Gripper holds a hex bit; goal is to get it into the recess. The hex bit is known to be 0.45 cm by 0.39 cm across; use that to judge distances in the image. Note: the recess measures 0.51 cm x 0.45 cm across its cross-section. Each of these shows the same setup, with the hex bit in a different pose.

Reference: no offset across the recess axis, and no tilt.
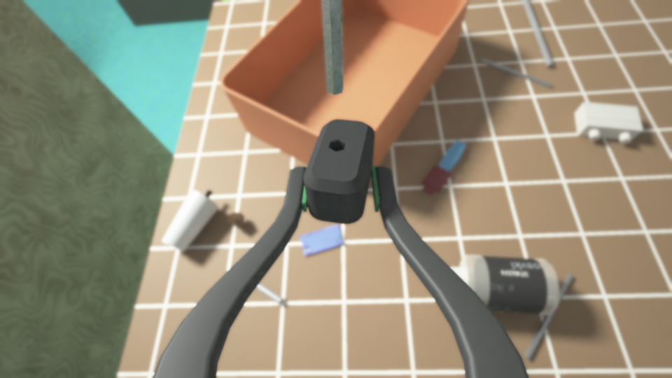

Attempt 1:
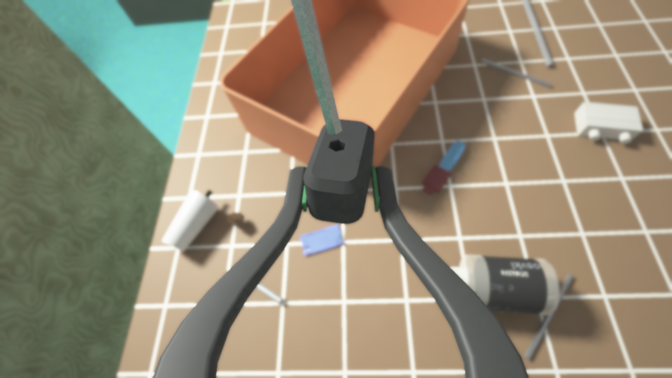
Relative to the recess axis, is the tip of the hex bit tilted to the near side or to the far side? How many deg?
3 deg to the near side
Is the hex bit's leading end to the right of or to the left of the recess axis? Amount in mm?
1 mm left
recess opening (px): (337, 145)
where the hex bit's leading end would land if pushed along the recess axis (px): (335, 153)

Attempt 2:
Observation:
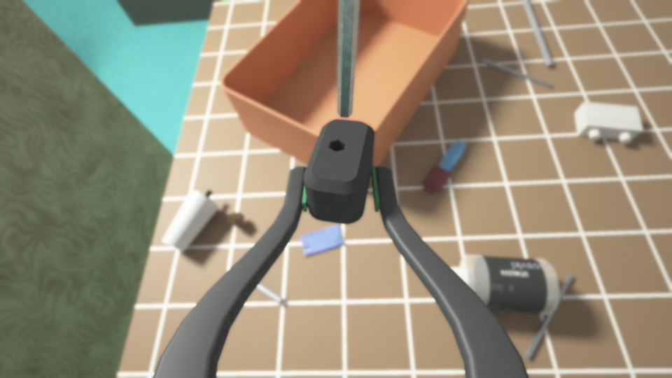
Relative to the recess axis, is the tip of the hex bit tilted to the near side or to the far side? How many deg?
3 deg to the far side
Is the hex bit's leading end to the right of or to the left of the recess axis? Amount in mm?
2 mm right
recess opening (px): (337, 145)
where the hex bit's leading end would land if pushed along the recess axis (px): (345, 136)

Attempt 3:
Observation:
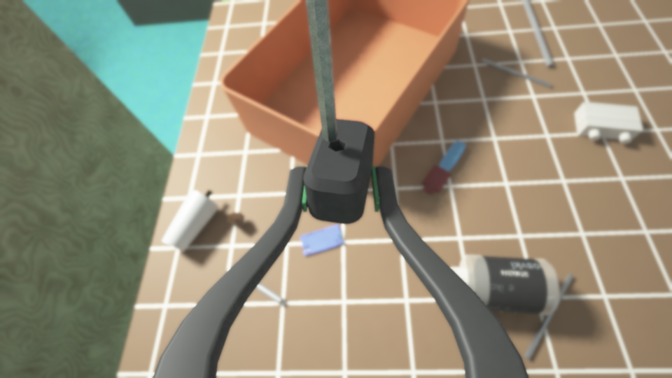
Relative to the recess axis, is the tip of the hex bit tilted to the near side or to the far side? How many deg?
5 deg to the far side
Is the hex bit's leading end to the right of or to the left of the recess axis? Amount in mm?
2 mm left
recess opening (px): (337, 145)
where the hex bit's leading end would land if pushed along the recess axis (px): (330, 147)

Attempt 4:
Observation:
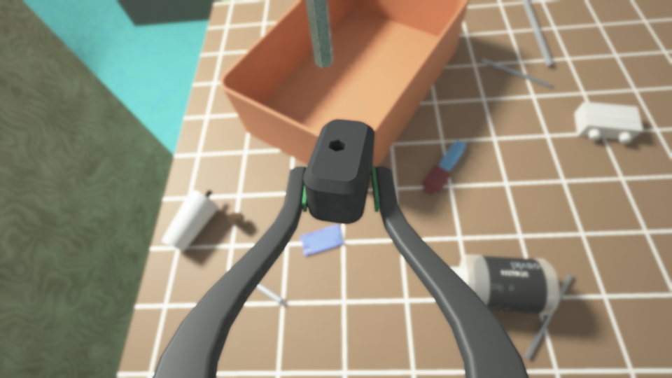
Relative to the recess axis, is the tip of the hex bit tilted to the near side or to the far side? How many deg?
7 deg to the far side
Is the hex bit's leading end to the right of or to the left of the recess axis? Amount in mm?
2 mm left
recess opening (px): (337, 145)
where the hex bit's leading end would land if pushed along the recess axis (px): (329, 145)

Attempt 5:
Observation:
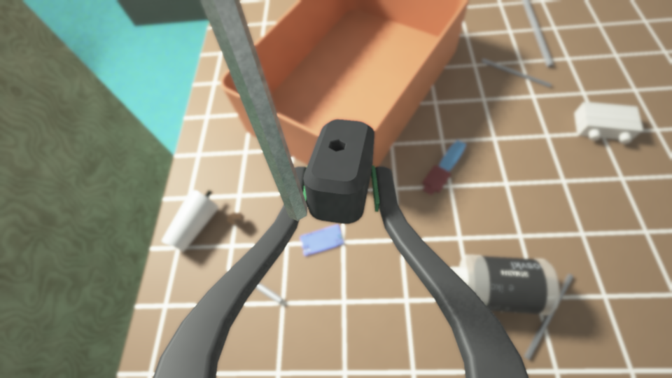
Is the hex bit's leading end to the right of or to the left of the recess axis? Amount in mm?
11 mm left
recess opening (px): (337, 145)
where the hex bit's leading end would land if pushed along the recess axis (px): (302, 234)

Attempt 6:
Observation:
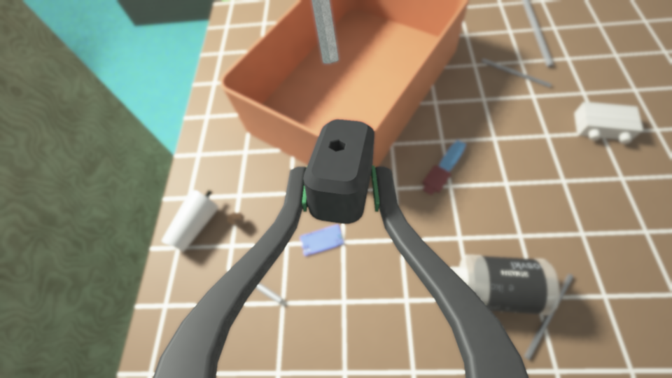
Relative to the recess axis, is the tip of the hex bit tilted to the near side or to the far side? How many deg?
15 deg to the near side
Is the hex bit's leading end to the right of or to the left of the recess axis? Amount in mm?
1 mm left
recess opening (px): (337, 145)
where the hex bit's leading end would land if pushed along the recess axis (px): (334, 137)

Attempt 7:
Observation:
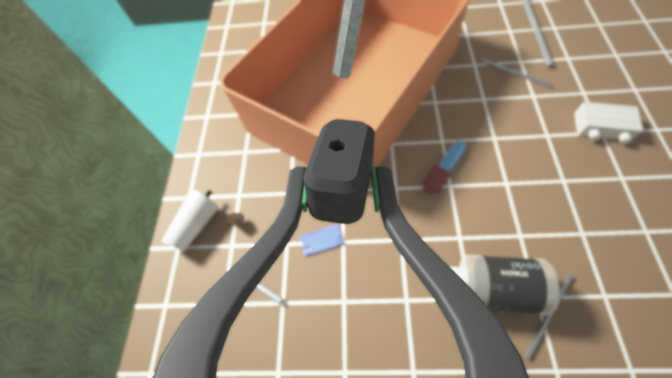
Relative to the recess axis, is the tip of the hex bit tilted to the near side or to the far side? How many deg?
10 deg to the near side
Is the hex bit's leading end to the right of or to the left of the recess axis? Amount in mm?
2 mm right
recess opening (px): (337, 145)
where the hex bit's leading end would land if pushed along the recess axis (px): (343, 148)
